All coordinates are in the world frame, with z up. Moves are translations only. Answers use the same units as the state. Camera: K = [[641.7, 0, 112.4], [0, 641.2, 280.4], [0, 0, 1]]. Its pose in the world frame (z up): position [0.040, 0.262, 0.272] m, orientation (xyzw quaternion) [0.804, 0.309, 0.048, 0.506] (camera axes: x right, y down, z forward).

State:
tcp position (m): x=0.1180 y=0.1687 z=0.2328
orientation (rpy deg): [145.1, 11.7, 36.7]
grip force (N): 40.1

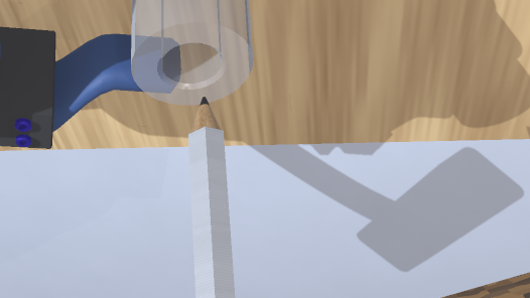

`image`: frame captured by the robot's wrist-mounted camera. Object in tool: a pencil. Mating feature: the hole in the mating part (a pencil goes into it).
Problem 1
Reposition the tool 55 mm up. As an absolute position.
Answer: x=0.1180 y=0.1687 z=0.2878
